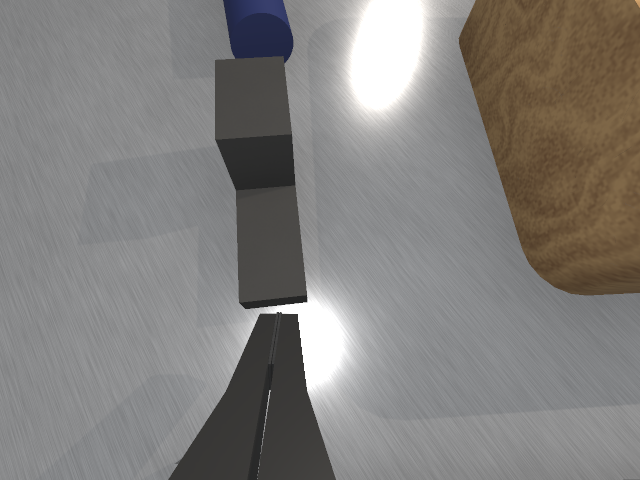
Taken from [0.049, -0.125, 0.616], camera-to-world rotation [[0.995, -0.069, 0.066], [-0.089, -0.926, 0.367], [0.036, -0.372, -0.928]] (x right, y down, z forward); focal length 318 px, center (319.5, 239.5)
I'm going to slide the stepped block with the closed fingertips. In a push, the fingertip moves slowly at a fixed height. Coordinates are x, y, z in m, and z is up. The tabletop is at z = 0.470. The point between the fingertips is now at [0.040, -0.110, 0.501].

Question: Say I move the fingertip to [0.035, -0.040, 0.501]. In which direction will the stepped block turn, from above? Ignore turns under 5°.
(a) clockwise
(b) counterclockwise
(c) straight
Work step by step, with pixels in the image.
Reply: The push goes from [279, 323] to [261, 157].
In the image, it goes mostly up.
The center of mass is at [263, 169]. Projected to the push's height, it's at [260, 154].
The push's line passes through the center of mass.
Pushing up, through the center of mass, slides it with almost no turn.
Answer: c
